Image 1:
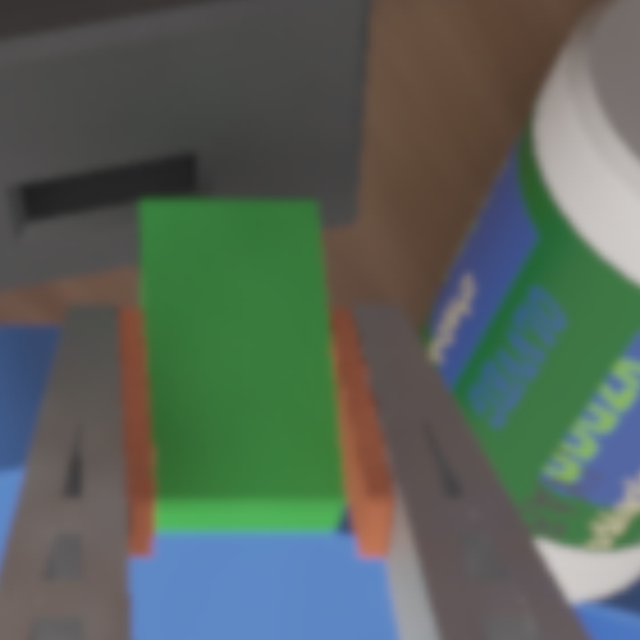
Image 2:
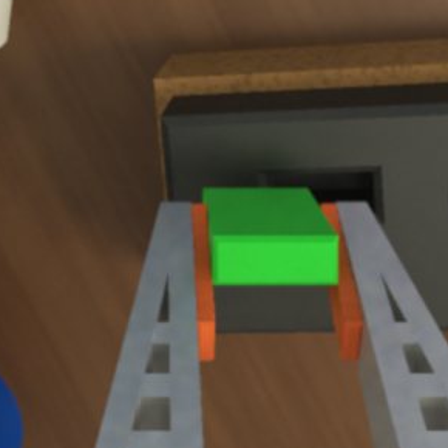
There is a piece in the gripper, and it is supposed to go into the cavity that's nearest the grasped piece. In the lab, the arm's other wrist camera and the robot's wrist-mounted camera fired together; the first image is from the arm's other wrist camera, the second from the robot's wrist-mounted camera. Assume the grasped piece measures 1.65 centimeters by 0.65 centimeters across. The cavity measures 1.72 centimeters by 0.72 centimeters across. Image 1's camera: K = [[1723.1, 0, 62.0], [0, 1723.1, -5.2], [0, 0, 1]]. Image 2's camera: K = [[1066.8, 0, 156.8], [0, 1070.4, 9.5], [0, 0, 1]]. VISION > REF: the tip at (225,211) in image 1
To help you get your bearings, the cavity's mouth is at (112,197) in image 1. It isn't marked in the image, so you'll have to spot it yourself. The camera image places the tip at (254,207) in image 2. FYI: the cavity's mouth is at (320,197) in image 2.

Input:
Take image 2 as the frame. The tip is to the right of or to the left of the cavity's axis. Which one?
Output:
left
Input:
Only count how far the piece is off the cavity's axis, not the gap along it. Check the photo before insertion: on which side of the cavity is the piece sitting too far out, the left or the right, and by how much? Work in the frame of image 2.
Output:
The left, 10.1 mm
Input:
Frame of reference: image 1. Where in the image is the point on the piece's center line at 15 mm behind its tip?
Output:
(235,357)
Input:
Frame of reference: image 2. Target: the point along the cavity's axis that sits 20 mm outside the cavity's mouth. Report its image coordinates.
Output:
(318,243)
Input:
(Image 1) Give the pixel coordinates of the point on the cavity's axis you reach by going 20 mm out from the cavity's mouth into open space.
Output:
(152,378)
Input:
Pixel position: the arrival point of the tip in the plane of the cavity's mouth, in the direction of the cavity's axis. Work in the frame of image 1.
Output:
(216,177)
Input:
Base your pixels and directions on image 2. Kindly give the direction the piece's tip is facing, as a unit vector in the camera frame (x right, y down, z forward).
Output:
[0.00, -0.05, 1.00]
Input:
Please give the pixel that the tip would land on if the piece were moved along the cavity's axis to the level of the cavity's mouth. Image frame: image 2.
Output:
(256,199)
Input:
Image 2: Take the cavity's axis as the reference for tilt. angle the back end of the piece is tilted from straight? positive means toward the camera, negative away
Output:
+7°
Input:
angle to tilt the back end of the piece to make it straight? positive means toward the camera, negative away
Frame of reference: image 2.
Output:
-7°
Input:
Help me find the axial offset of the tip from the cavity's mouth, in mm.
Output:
4.0 mm
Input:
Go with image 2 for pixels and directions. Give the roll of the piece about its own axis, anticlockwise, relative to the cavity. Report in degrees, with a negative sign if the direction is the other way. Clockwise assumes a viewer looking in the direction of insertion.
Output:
-5
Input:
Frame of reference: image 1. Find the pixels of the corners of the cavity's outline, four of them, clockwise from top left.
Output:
(20,192), (197,158), (200,202), (28,234)
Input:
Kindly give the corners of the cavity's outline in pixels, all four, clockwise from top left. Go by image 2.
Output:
(265,177), (373,173), (376,217), (268,220)
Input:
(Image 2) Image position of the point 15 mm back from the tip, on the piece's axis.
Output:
(264,232)
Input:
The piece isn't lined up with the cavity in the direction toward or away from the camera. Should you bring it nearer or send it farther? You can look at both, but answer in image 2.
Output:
Nearer
